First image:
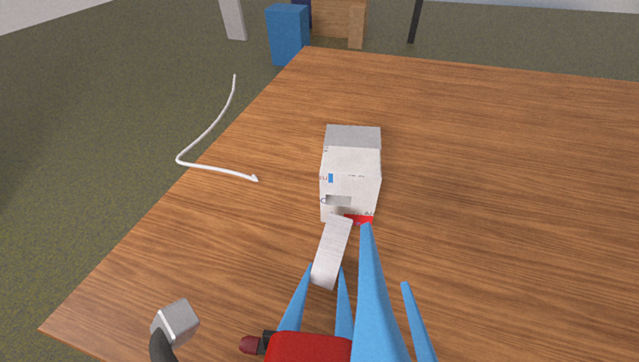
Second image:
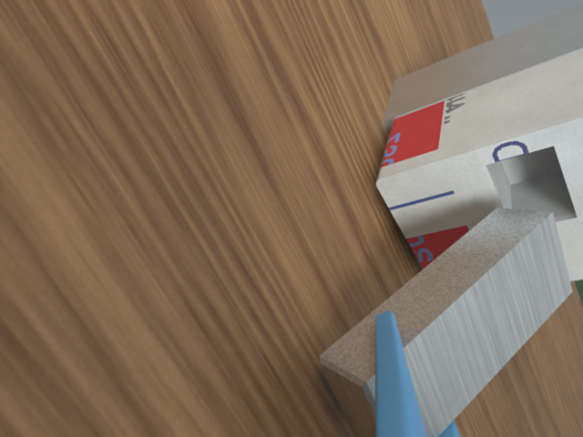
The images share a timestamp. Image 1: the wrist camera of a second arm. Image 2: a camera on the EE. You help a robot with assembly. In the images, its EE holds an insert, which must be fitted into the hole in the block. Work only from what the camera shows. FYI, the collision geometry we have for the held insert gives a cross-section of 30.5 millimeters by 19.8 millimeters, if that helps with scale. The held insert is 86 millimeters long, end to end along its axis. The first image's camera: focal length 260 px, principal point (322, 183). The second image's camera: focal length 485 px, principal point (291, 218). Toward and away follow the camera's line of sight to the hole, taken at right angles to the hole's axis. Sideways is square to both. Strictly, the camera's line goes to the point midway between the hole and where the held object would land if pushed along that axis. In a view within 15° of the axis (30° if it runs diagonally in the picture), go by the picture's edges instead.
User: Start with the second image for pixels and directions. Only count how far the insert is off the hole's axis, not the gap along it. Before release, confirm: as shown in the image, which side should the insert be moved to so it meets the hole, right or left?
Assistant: Right

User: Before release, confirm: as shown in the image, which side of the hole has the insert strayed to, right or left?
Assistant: Left

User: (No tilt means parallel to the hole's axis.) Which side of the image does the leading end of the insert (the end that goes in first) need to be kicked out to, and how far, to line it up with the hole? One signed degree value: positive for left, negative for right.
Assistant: 32°

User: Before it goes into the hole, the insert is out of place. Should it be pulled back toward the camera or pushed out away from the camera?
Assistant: Pulled back

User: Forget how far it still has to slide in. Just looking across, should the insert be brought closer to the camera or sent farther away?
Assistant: closer

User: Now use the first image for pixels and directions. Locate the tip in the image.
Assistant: (341, 216)

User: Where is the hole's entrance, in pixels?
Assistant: (338, 200)

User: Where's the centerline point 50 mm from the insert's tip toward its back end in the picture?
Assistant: (329, 255)

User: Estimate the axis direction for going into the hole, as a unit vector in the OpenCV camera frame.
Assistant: [0.11, -0.74, 0.67]

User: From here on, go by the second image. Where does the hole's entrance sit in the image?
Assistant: (532, 191)

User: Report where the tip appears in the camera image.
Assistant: (535, 247)

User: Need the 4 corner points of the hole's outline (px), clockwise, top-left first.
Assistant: (485, 165), (553, 145), (577, 217), (513, 230)

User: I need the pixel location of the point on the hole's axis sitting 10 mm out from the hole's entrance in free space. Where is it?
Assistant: (533, 208)

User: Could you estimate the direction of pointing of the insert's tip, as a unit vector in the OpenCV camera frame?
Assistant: [0.76, -0.49, 0.42]

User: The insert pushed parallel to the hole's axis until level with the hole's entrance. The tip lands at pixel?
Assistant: (531, 204)

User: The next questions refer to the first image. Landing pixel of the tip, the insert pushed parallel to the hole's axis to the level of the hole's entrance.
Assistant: (342, 202)

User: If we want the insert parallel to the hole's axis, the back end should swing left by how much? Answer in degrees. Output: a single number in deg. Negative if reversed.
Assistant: -12
